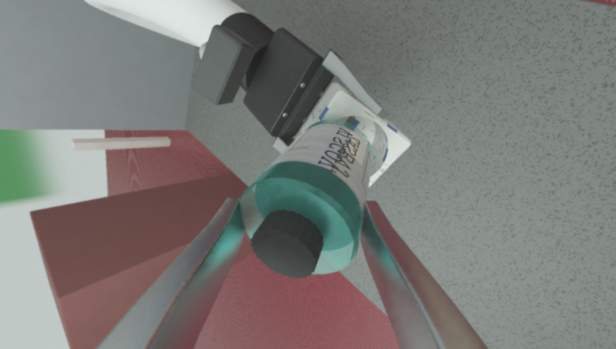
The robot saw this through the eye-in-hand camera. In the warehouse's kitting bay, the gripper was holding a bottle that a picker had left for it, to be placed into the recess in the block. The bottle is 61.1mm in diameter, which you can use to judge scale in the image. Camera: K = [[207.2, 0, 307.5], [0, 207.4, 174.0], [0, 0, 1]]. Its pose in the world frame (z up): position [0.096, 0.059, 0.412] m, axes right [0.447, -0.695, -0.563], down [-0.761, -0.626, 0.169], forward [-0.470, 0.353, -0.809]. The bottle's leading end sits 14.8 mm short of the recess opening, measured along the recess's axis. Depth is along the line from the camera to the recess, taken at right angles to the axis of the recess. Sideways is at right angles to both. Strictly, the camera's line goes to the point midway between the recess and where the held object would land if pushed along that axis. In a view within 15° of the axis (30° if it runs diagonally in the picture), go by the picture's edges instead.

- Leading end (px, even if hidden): (333, 156)
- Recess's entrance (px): (350, 153)
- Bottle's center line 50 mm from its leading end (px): (314, 192)
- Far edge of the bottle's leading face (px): (342, 185)
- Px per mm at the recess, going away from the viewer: 1.0
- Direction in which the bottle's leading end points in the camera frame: [0.33, -0.51, 0.80]
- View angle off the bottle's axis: 29°
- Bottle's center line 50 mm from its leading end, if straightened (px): (342, 193)
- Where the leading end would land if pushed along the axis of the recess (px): (331, 148)
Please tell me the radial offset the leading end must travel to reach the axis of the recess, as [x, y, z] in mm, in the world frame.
[3.3, -12.9, -10.4]
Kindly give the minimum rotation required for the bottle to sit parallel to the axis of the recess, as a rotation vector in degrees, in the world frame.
[17, 7, 6]
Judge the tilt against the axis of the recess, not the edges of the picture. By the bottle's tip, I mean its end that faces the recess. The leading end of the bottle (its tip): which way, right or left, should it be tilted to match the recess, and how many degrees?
Left, 18°
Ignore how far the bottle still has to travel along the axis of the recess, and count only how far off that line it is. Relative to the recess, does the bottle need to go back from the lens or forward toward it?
Back from the lens, 9.8 mm.
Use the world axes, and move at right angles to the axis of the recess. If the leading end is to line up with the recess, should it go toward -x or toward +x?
+x
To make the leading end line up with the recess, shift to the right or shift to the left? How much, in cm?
Right, 1.38 cm
